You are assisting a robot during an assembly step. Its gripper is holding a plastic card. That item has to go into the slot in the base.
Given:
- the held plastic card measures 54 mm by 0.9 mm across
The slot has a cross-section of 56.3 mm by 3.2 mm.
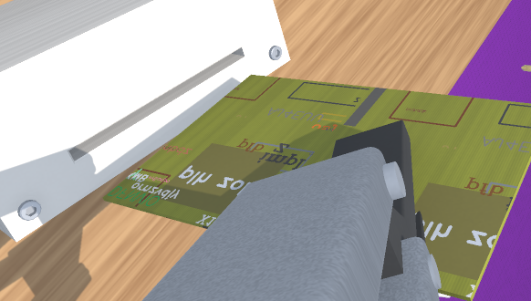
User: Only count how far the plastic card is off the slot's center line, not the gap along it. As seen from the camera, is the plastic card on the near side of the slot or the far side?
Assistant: near

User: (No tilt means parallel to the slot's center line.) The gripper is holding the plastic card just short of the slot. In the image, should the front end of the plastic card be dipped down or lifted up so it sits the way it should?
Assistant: up

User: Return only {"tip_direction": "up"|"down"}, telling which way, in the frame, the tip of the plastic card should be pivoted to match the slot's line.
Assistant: {"tip_direction": "up"}

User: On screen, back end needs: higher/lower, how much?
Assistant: Lower, 7.0°

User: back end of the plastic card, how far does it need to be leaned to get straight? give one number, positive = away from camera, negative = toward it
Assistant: -7.2°

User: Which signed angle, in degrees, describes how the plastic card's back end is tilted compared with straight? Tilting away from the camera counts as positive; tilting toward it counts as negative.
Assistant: +7.2°

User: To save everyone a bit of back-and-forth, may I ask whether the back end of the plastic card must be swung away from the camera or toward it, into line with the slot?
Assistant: Toward

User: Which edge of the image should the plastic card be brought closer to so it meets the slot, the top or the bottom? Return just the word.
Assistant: top

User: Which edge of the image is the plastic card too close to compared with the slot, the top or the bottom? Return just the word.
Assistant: bottom

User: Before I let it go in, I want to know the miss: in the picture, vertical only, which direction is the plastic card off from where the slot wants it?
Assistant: Down
